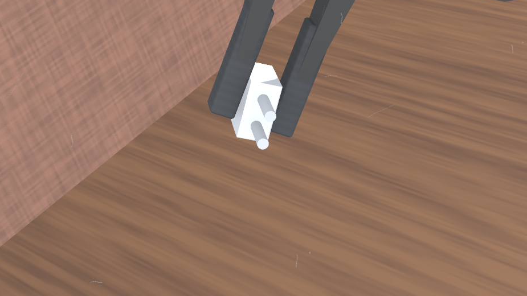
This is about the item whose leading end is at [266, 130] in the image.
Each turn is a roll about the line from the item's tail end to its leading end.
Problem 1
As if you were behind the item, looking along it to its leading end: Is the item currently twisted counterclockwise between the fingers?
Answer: No

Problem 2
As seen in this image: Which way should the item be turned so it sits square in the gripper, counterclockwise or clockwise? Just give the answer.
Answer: Clockwise

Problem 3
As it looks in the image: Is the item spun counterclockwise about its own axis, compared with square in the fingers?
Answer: Yes
